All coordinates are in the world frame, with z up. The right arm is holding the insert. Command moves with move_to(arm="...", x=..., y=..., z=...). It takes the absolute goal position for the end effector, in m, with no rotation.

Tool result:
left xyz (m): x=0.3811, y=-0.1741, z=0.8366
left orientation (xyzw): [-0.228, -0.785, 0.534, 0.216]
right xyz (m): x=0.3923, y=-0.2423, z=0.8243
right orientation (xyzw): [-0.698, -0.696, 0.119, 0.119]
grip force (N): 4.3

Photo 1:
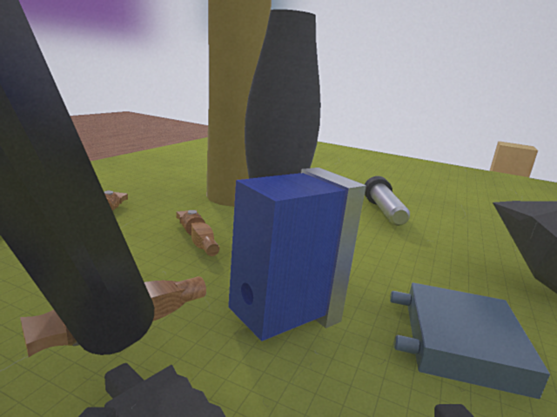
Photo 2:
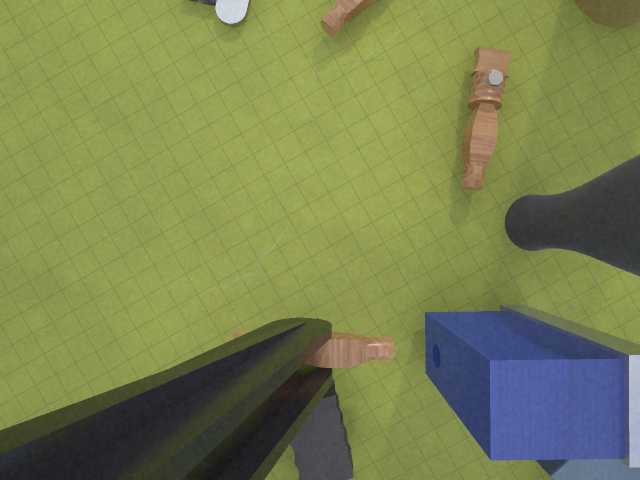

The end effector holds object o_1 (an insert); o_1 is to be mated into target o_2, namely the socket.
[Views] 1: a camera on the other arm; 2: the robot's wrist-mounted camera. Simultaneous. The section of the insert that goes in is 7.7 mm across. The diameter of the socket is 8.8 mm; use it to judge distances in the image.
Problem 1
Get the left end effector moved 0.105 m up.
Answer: move_to(arm="left", x=0.3811, y=-0.1741, z=0.9416)
